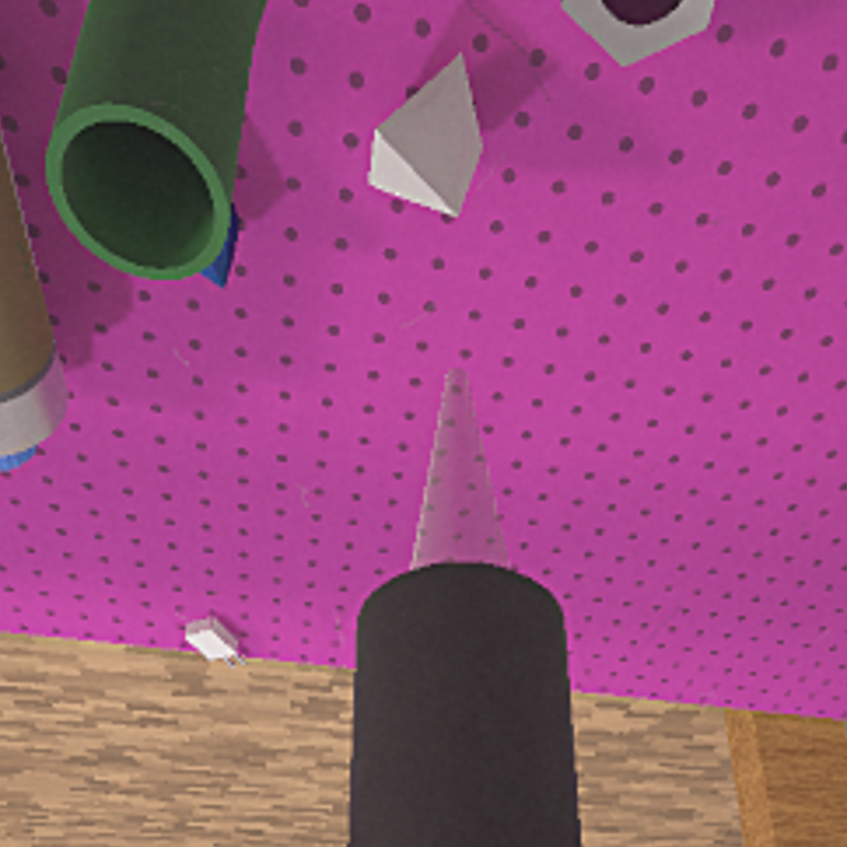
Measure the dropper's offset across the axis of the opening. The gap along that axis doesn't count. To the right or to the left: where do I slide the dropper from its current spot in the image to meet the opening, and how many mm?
To the left, 35 mm
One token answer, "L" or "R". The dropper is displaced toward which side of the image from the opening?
R
